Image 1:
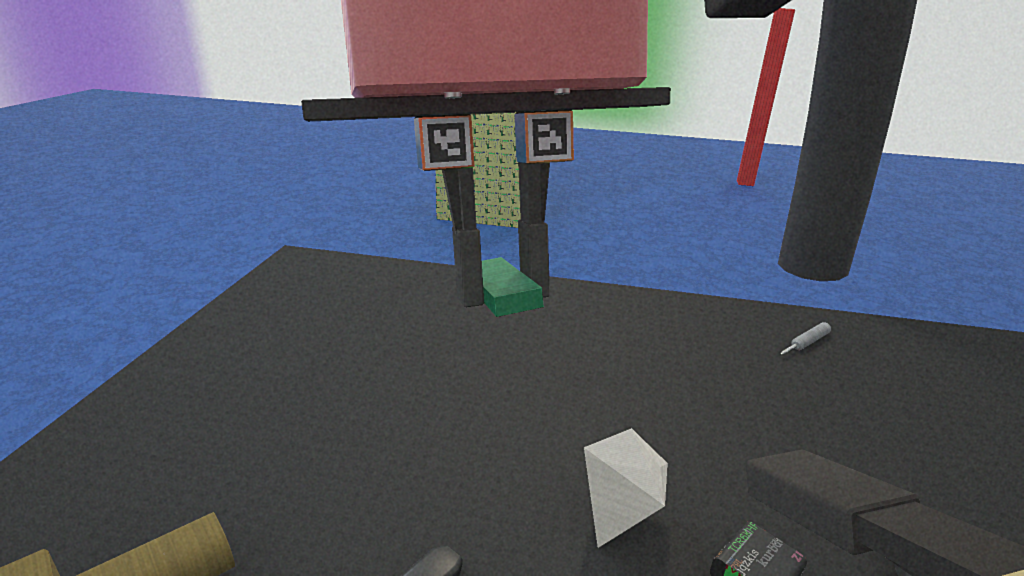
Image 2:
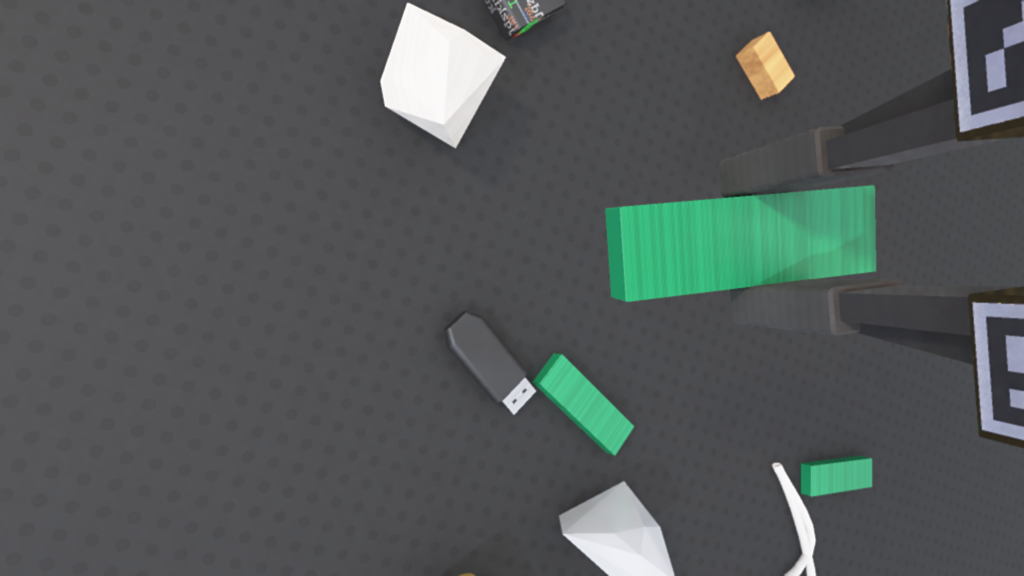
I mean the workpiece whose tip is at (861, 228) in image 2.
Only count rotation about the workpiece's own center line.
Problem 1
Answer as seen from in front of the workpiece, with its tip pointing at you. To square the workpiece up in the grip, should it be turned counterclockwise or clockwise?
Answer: Clockwise
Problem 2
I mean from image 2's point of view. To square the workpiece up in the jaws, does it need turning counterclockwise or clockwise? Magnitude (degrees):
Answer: Counterclockwise, 4°
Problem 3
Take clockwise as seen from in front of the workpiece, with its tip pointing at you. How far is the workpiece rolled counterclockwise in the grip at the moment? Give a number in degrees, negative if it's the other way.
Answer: 4
